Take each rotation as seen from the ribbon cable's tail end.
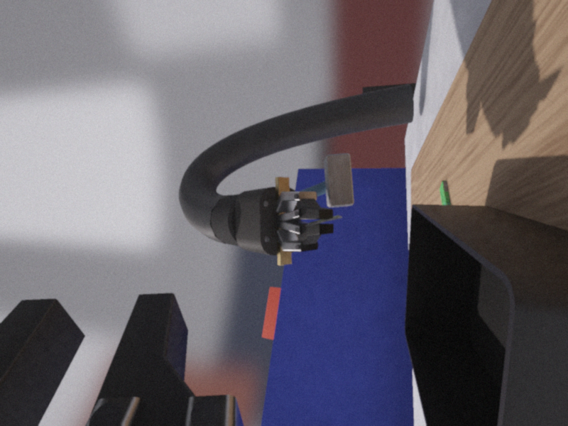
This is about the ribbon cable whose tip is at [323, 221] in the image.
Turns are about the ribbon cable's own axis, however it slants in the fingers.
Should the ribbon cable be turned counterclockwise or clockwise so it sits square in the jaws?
counterclockwise
